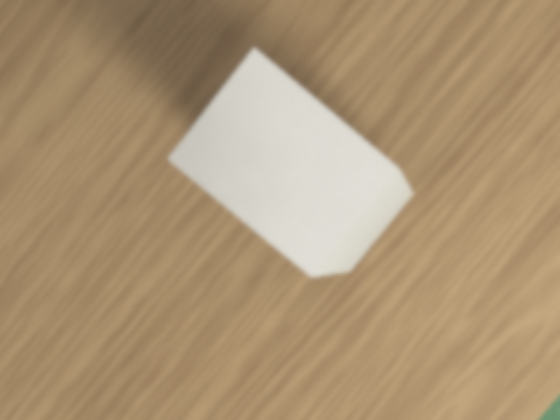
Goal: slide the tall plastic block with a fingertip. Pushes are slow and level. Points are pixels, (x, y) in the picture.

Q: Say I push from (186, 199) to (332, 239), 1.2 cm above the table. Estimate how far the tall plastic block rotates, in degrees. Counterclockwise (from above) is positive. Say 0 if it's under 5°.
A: 16
